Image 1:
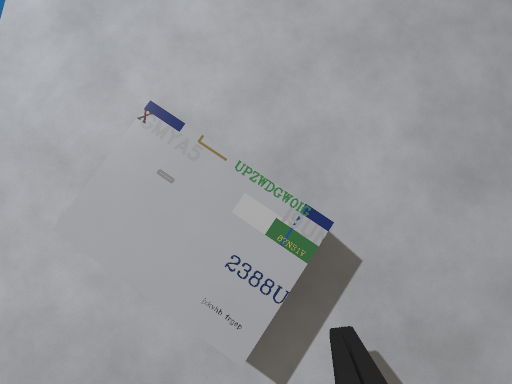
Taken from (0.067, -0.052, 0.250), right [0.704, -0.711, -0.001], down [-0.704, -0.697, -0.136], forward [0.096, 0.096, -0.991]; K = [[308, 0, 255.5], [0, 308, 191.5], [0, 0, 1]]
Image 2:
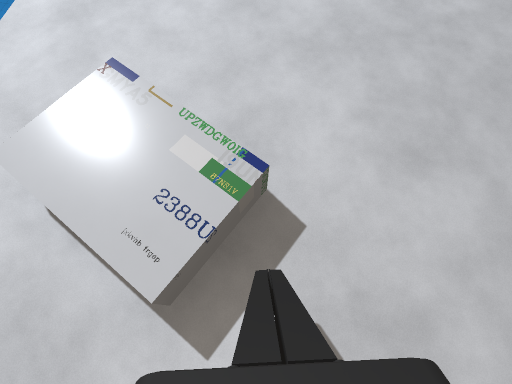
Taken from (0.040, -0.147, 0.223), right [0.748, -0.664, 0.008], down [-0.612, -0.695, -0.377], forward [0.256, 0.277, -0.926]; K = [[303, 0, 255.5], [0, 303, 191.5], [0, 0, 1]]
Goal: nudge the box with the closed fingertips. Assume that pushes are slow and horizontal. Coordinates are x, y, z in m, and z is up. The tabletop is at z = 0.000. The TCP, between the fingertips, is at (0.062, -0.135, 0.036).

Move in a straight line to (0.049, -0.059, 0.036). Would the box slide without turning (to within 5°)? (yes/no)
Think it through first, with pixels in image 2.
The push goes from (268, 273) to (174, 198).
In image 2, it goes mostly left.
The center of mass is at (139, 172). Projected to the push's height, it's at (131, 163).
The push's line passes through the center of mass.
Pushing left, through the center of mass, slides it with almost no turn.
Answer: yes

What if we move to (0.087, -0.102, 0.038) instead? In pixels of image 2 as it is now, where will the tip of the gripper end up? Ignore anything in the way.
(261, 206)

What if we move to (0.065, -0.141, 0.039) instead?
(278, 276)

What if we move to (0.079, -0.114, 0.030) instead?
(264, 232)

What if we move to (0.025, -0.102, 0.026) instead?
(188, 274)

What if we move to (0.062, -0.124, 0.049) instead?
(255, 254)

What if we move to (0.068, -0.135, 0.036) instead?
(274, 267)

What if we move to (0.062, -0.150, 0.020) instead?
(282, 293)
